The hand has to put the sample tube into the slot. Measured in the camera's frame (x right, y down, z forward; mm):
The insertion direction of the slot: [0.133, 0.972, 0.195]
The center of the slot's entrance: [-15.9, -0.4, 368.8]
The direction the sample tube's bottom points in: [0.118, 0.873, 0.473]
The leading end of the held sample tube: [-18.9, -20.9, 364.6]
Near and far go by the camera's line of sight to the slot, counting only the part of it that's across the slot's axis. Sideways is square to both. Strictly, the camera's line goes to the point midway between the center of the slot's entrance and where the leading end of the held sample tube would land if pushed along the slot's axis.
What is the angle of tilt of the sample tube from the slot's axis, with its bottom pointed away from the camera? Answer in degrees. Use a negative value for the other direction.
17
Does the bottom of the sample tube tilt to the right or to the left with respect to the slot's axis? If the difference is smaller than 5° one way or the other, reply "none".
none
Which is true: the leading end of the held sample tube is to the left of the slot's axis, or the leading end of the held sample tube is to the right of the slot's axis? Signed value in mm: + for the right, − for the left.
-0.3
